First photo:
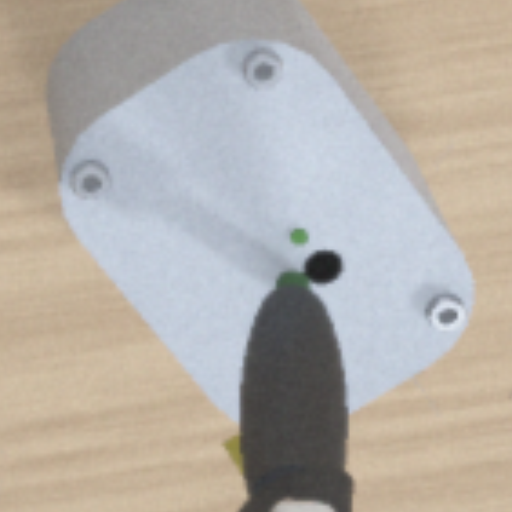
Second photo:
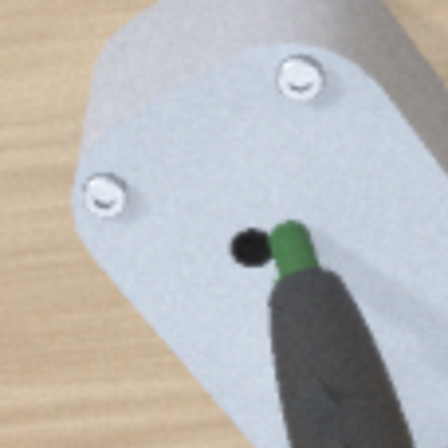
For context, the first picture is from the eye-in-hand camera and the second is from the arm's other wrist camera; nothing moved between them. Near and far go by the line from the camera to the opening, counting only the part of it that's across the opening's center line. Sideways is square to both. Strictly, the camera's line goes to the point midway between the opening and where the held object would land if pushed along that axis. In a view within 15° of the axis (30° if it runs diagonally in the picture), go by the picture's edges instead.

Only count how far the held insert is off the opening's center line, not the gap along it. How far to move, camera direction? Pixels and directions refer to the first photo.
0.7 mm toward the camera.
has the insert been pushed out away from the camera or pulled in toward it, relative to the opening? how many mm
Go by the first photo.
pushed out away from the camera, 0.7 mm
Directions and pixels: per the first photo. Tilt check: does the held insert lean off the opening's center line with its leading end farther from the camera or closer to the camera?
farther
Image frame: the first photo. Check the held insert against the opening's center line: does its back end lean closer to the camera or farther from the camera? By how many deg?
14° closer
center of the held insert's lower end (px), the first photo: (293, 286)
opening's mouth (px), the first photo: (323, 267)
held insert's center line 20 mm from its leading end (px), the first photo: (293, 363)
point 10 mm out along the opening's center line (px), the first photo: (342, 318)
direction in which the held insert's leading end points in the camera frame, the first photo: [0.16, -0.16, 0.97]
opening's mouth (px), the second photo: (253, 248)
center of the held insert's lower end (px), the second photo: (288, 235)
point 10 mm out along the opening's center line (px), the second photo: (252, 306)
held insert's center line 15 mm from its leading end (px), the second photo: (321, 346)
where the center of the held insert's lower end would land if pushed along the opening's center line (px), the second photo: (288, 231)
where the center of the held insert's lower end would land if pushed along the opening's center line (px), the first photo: (292, 283)
